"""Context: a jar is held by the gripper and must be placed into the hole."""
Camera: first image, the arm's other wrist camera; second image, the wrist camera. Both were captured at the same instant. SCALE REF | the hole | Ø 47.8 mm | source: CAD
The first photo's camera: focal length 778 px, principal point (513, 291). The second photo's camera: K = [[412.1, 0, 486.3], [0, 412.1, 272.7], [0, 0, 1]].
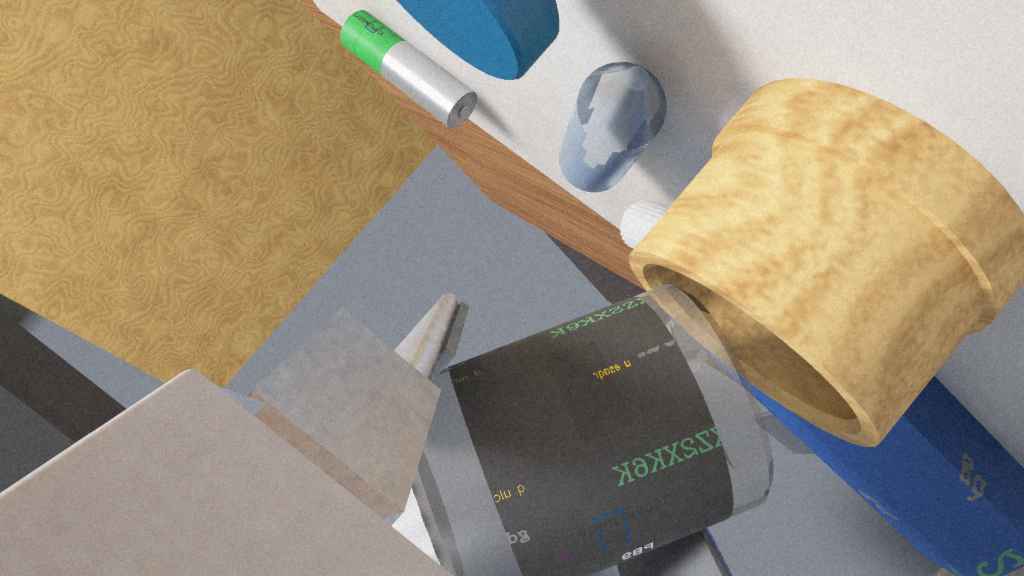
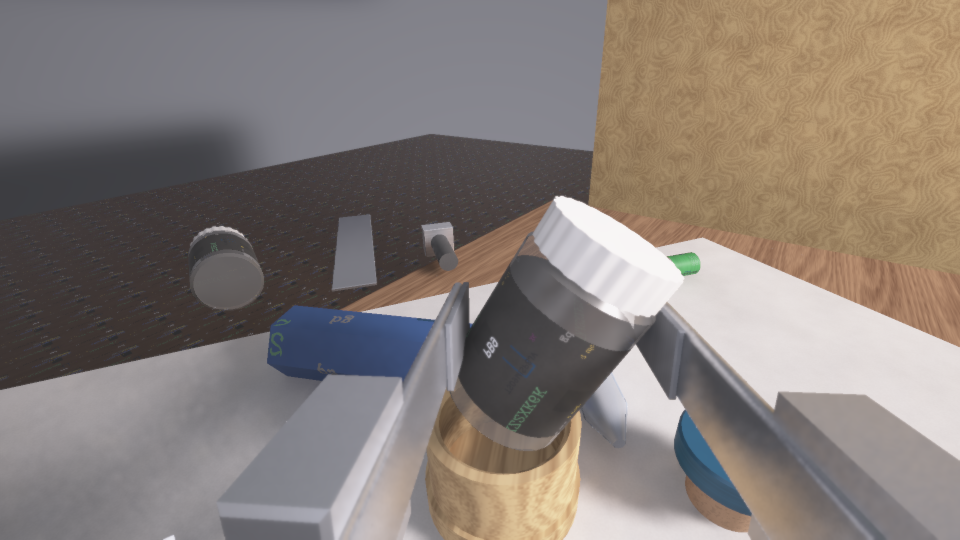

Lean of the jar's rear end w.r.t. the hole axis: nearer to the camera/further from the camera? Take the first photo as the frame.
Nearer
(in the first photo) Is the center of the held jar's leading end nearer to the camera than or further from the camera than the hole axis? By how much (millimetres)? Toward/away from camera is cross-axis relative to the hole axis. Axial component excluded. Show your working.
The first photo: leading end at (716, 389), hole at (744, 348)
The second photo: leading end at (501, 397), hole at (501, 413)
Let g be the gap along the axis, d the offset away from the first photo's camera, and s the offset to the right in the first photo
s ≈ 0.8 mm
In the first photo it looks 9.6 mm out along the axis: 0.98 g + 0.19 d = 9.6
In the second photo it looks 5.5 mm out along the axis: 0.69 g + 0.68 d - 0.24 s = 5.5
Solving: g = 10.2 mm, d = -2.0 mm
Answer: 2.0 mm nearer
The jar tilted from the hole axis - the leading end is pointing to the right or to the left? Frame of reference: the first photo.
Right
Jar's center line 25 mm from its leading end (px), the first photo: (598, 435)
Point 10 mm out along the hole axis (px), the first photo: (712, 386)
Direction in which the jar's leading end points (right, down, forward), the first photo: [0.93, -0.35, 0.08]
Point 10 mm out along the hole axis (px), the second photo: (501, 393)
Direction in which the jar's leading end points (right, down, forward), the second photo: [-0.46, 0.78, 0.41]
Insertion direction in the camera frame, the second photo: [0.02, 0.89, 0.46]
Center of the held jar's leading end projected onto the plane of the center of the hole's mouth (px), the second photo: (501, 418)
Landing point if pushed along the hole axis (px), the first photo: (749, 349)
